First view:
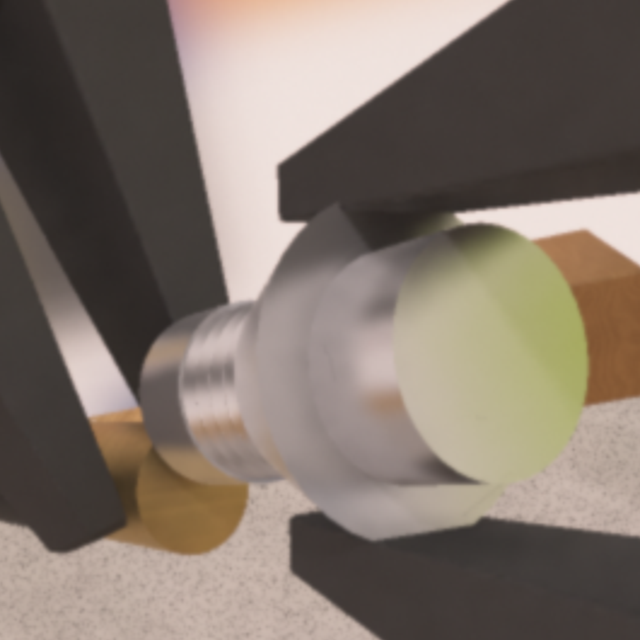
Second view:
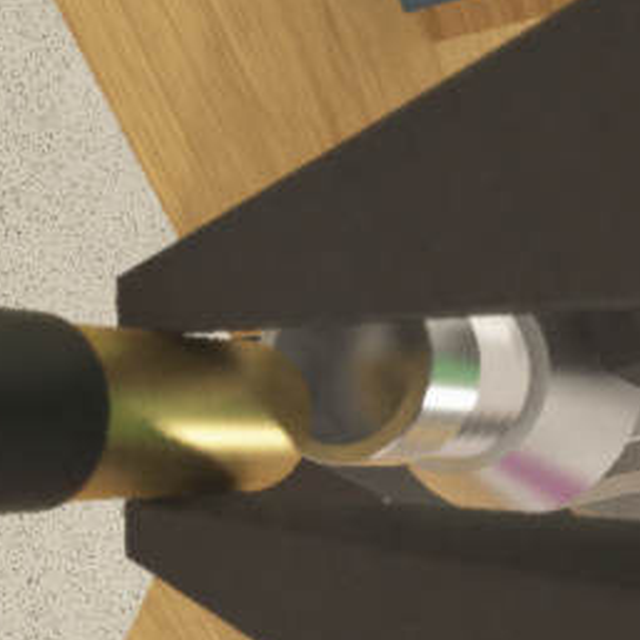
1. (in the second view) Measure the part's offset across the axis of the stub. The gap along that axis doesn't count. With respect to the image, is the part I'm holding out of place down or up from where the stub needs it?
up
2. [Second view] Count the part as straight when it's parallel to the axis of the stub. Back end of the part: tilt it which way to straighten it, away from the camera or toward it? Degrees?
Away from the camera, 5°
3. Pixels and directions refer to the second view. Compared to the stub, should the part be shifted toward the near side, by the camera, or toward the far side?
Toward the far side, 10.5 mm.
